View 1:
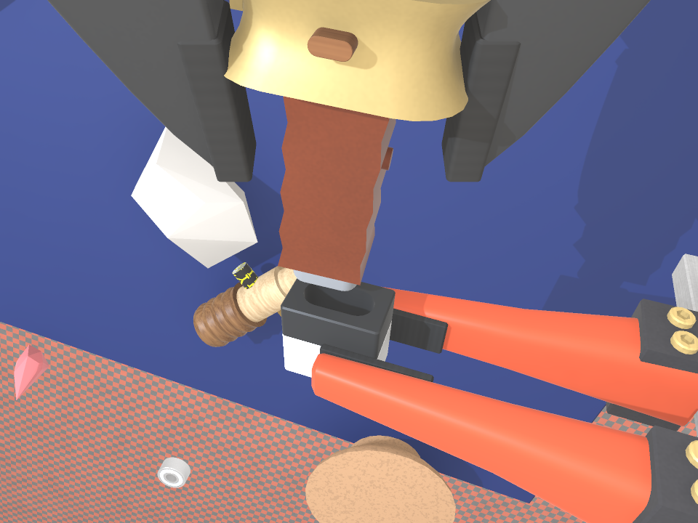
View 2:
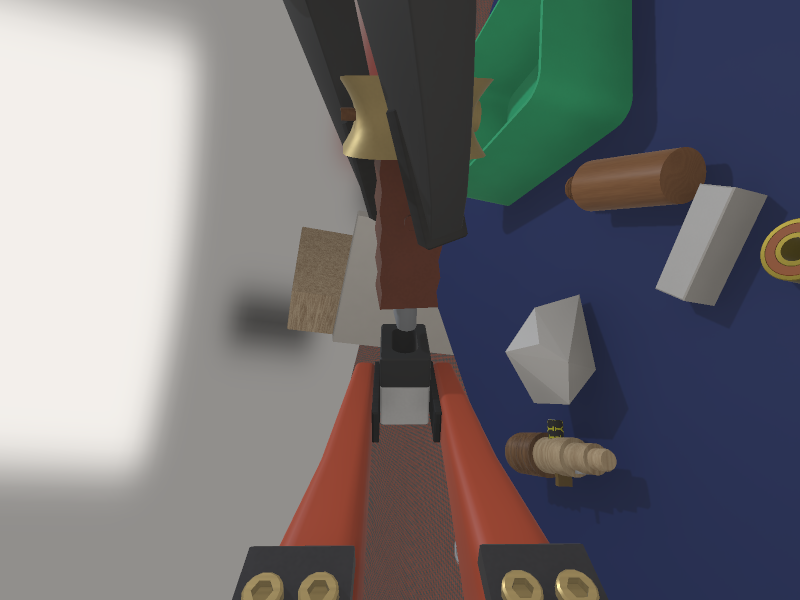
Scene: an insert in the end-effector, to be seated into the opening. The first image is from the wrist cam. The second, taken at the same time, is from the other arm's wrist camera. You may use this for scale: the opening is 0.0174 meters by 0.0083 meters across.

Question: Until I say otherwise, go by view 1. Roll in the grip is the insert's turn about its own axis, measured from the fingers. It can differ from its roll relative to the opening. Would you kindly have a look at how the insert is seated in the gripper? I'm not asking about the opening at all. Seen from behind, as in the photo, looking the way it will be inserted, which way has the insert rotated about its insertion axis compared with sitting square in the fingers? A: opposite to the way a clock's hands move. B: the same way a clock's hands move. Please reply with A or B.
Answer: B

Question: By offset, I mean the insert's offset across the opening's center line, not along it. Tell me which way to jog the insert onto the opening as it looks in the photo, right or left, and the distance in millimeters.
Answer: Right, 3 millimeters

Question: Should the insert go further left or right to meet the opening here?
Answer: right

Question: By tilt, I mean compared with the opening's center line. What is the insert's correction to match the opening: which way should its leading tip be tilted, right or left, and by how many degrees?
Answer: Right, 4 degrees

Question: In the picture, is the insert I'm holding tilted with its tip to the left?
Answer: Yes

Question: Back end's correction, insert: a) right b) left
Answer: b

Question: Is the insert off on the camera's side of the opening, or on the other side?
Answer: the other side

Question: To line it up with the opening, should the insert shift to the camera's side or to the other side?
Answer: the camera's side

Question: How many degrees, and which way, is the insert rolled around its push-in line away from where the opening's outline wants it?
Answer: 6° counterclockwise.

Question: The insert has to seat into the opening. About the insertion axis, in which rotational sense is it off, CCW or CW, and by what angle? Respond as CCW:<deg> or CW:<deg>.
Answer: CCW:6

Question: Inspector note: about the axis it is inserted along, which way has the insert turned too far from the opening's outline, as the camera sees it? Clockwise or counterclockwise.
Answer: counterclockwise
